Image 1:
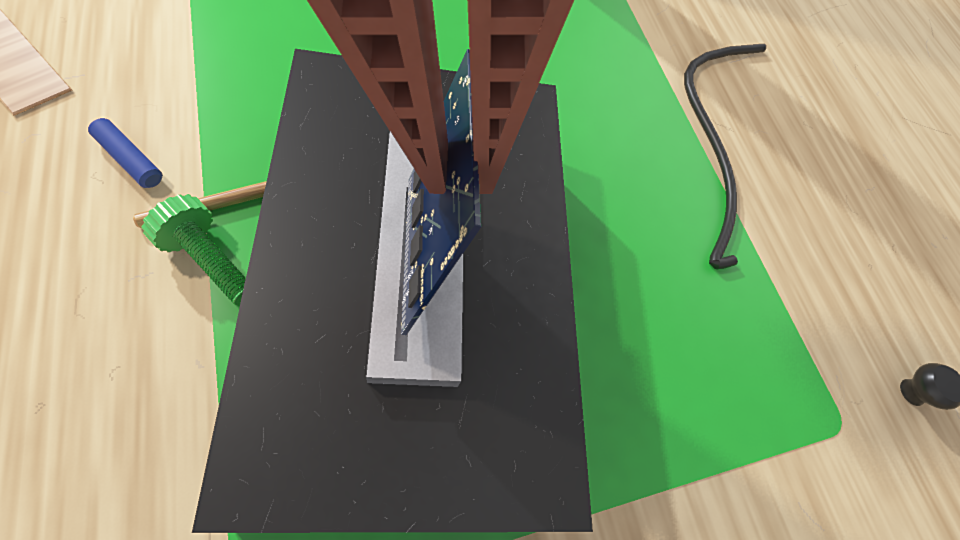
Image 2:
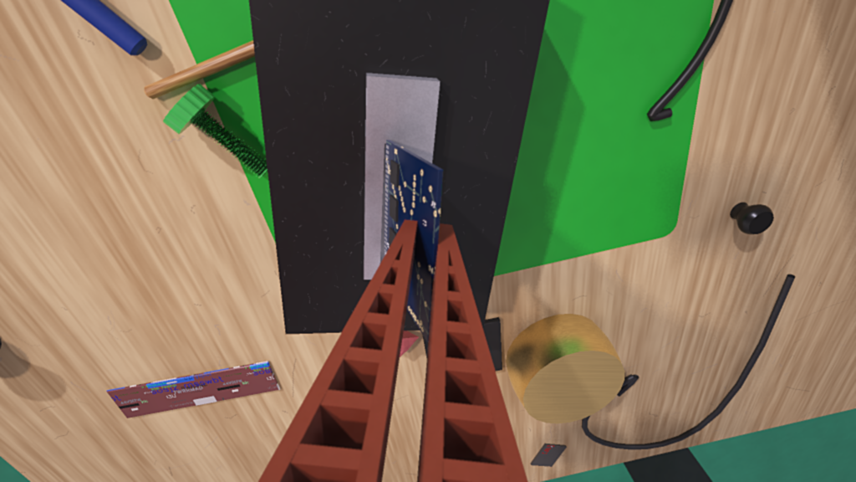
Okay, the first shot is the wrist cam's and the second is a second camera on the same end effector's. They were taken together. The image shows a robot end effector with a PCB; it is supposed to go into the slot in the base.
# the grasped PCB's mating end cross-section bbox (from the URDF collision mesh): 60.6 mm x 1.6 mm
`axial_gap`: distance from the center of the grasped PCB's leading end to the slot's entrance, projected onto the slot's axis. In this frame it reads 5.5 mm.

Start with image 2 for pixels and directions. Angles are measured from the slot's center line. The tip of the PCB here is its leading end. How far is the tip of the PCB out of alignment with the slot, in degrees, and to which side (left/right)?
14 degrees, left
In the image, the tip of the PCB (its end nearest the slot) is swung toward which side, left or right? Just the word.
left
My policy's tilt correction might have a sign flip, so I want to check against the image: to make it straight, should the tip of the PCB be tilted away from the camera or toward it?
The tip should be tilted toward the camera.
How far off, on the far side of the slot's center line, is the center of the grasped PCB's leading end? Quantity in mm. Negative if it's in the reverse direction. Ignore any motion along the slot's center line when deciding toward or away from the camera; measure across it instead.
-3.6
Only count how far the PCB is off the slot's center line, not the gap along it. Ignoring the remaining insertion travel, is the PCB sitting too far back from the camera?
No.
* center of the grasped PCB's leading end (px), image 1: (407, 250)
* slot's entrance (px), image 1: (406, 267)
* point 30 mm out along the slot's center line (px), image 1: (412, 220)
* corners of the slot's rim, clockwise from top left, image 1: (406, 187), (417, 188), (406, 361), (393, 360)
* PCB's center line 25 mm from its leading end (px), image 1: (432, 202)
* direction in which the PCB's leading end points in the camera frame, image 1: [-0.39, 0.51, 0.77]
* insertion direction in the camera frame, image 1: [-0.18, 0.42, 0.89]
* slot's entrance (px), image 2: (386, 212)
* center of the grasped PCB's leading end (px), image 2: (386, 210)
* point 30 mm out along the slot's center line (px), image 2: (390, 246)
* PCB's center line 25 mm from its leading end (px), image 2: (405, 230)
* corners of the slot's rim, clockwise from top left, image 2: (384, 143), (394, 144), (387, 270), (379, 270)
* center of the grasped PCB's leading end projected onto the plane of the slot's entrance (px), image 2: (386, 205)
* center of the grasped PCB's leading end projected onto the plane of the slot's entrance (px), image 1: (406, 257)
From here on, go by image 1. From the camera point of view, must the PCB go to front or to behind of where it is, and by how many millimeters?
To front, 3.6 mm
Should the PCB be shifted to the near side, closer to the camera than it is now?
Yes
